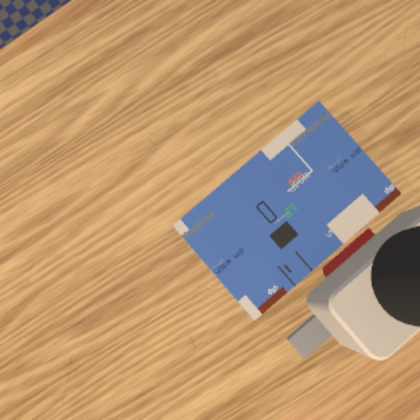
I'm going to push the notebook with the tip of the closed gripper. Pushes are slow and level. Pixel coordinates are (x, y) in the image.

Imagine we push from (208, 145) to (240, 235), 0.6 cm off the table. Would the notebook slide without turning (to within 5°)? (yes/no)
no
